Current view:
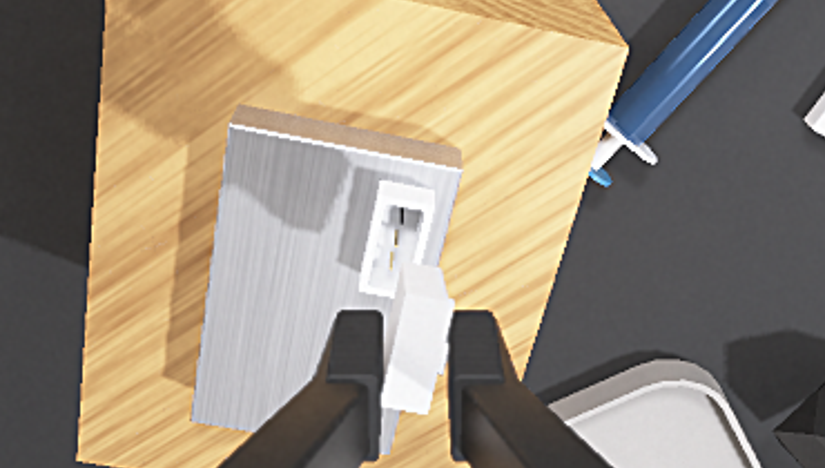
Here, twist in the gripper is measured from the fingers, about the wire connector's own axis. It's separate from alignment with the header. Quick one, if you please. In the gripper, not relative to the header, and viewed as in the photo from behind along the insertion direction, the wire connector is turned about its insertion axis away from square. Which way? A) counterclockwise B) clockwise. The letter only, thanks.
B
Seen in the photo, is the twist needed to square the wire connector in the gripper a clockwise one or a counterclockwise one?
It's a counterclockwise twist.
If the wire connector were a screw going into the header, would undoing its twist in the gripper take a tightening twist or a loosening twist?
It would take a loosening twist of 12 degrees.
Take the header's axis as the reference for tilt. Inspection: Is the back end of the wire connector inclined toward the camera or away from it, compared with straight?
The back end is inclined 12° toward the camera.
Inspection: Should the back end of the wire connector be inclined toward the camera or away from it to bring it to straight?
The back end should be inclined 12° away from the camera.
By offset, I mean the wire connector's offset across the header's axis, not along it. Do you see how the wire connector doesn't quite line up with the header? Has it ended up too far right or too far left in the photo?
It's ended up too far right.
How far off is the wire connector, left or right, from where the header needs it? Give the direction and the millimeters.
3.7 mm right
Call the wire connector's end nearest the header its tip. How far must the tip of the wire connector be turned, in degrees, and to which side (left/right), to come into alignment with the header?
2 degrees, right
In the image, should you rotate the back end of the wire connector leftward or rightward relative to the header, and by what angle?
Leftward, 2°
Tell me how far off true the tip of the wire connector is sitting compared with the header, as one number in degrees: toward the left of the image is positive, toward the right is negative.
2°
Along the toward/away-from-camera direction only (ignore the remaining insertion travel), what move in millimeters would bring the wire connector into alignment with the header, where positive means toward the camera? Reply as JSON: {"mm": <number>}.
{"mm": 3.0}
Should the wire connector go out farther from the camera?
No
